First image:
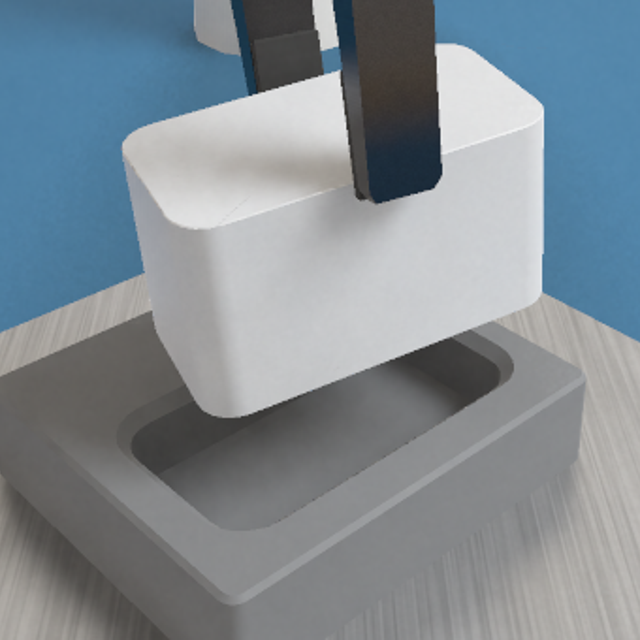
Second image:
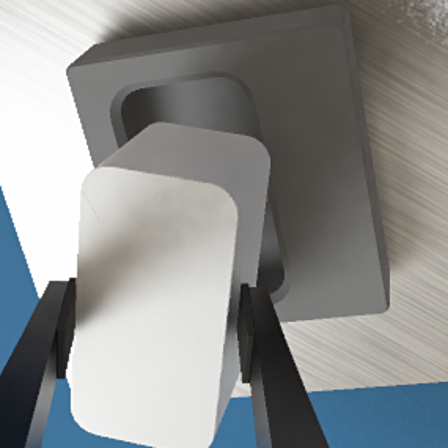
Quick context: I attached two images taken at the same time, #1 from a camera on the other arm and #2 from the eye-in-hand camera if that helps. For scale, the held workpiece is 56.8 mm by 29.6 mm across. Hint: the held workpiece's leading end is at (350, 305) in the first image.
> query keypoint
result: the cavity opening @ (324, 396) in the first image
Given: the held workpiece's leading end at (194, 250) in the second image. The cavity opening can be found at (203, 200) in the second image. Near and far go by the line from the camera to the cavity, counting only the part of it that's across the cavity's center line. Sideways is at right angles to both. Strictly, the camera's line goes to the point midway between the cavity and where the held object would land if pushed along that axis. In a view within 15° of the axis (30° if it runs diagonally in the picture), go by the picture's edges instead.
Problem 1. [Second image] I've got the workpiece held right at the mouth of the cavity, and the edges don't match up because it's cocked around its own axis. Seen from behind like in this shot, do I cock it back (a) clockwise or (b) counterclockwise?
b
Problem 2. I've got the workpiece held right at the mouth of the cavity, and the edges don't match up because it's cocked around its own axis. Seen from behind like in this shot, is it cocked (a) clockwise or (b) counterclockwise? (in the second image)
a
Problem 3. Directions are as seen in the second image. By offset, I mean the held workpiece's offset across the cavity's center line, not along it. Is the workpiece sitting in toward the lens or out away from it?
out
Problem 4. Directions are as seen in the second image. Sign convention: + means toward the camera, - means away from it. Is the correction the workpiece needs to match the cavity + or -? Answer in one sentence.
The correction is +.
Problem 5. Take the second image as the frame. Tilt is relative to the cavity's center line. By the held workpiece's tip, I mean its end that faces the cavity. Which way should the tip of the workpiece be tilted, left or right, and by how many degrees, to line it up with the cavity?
Left, 5.1 degrees
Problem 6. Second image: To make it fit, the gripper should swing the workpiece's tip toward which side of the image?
Left
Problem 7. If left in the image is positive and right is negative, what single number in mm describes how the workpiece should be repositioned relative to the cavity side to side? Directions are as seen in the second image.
+3 mm
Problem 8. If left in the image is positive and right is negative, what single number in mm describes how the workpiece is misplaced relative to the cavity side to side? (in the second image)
-3 mm
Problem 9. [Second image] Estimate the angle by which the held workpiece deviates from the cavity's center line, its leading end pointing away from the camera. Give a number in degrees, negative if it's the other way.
5.1
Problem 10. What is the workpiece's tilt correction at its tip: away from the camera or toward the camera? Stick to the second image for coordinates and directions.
The tip needs 5.1° toward the camera.
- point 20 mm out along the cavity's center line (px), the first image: (323, 287)
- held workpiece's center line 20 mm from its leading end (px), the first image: (341, 198)
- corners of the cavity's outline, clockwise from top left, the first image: (113, 429), (389, 292), (517, 365), (237, 534)
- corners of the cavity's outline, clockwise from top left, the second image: (112, 95), (240, 75), (288, 297), (171, 308)
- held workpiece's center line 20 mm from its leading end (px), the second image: (168, 288)
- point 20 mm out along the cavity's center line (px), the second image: (184, 240)
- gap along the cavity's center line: 15 mm
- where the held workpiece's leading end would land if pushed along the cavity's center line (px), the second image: (207, 219)
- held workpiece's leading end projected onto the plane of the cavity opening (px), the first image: (349, 383)
